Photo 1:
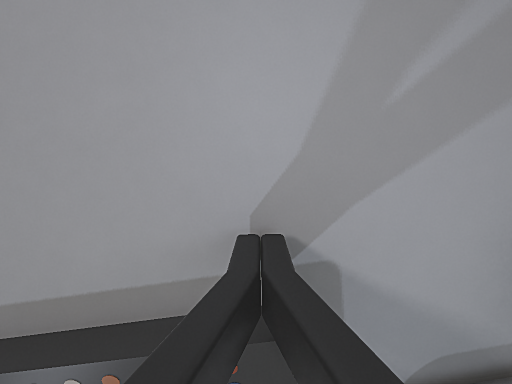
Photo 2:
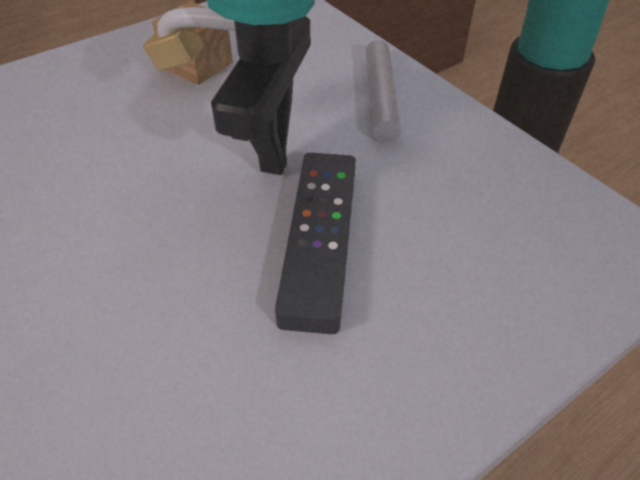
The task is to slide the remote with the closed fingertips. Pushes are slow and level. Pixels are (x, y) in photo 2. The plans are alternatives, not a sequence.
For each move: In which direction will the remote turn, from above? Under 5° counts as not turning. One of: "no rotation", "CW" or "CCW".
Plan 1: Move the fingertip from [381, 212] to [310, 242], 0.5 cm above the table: no rotation
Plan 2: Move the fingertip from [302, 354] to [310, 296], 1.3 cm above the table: no rotation
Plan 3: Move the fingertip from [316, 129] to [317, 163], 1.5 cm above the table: no rotation
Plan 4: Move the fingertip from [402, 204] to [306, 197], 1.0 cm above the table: CCW
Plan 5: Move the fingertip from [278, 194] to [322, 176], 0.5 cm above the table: CW
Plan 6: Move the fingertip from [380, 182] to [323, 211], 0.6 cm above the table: CCW
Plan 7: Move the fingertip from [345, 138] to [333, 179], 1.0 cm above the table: no rotation
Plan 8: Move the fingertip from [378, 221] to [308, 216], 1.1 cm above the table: CCW
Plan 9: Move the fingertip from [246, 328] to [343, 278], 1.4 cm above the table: CCW
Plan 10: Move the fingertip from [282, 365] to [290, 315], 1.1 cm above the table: no rotation
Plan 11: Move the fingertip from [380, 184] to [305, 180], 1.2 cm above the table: CCW
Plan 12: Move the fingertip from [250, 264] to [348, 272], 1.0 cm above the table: CCW
